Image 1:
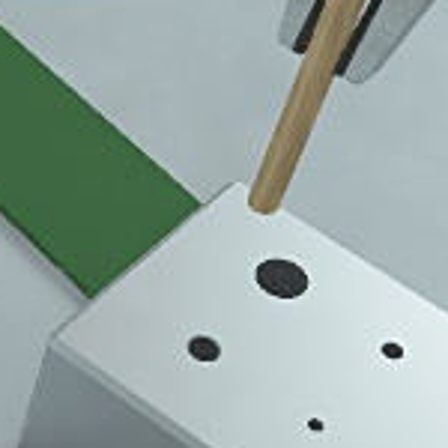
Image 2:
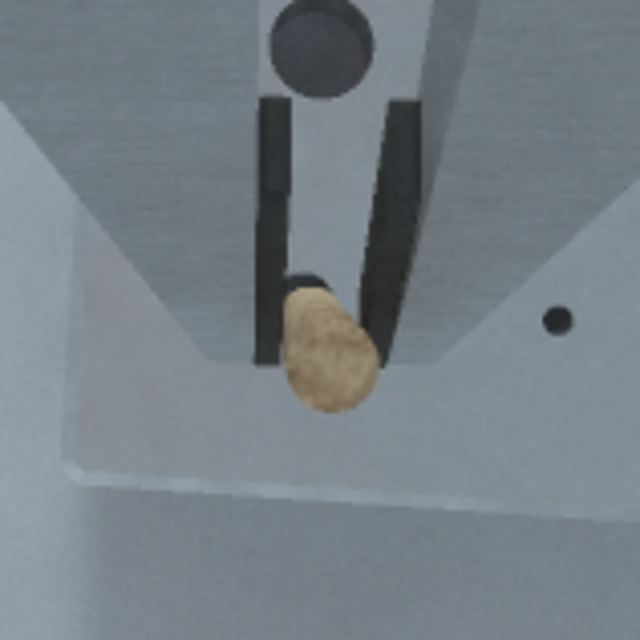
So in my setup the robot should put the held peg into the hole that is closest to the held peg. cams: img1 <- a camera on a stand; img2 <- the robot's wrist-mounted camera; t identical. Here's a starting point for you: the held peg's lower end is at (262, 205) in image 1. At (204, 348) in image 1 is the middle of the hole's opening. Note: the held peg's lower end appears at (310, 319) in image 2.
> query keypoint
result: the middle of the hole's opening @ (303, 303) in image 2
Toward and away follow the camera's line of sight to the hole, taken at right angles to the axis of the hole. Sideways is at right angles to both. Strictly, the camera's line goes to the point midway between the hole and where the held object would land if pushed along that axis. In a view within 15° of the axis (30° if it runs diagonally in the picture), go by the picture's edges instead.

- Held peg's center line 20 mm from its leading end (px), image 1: (292, 131)
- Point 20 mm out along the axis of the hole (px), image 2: (307, 310)
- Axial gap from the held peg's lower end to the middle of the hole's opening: 44.4 mm
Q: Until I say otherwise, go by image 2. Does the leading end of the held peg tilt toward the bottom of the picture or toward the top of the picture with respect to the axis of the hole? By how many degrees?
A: 0 degrees
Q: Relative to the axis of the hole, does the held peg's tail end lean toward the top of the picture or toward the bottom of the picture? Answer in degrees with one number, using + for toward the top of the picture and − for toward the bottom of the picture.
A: 0
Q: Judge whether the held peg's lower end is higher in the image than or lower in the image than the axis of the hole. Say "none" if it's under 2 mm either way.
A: none
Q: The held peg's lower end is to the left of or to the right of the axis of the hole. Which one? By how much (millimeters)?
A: Left, 0.2 mm
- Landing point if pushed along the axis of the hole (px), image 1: (204, 347)
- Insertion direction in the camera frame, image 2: [-0.01, -0.08, 1.00]
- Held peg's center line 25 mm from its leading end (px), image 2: (316, 332)
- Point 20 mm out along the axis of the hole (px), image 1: (229, 288)
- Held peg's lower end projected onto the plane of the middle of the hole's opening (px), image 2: (302, 301)
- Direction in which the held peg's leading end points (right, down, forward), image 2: [-0.01, -0.08, 1.00]
